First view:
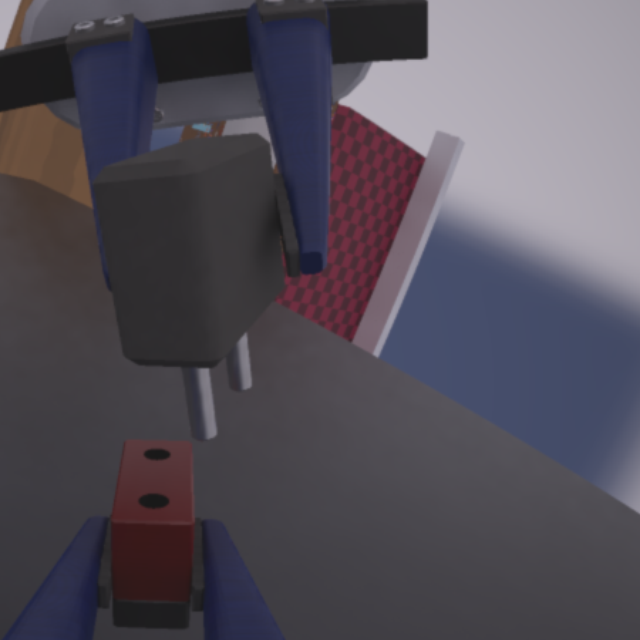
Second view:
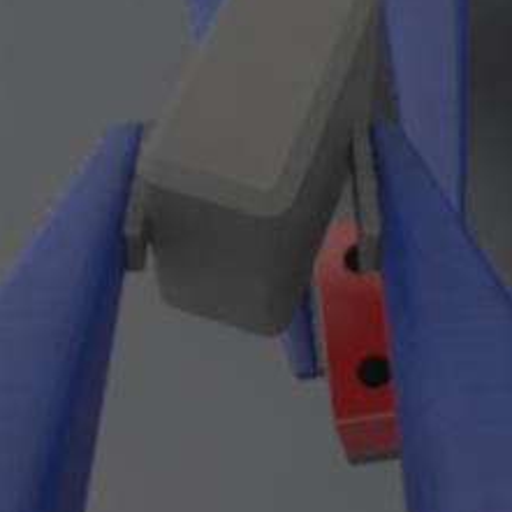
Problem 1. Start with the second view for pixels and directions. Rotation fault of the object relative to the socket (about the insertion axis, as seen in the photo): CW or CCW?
CW
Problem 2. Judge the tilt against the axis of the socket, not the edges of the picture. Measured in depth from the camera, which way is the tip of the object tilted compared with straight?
Toward the camera
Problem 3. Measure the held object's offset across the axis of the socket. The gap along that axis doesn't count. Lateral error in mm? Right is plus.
-11 mm
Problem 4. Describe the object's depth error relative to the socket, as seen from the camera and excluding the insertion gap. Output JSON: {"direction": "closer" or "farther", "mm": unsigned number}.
{"direction": "farther", "mm": 4}
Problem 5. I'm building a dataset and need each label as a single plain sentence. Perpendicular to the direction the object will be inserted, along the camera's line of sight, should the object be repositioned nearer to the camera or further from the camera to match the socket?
It should be repositioned nearer to the camera.
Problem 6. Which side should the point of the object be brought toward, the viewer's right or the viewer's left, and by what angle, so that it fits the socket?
The viewer's right, 9.9°
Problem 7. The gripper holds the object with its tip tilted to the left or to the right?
The tip is tilted to the left.
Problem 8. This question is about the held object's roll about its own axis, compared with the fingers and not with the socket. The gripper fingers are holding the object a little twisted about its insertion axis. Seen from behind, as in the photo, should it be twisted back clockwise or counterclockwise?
Counterclockwise
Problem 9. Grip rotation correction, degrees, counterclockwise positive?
+19.5°
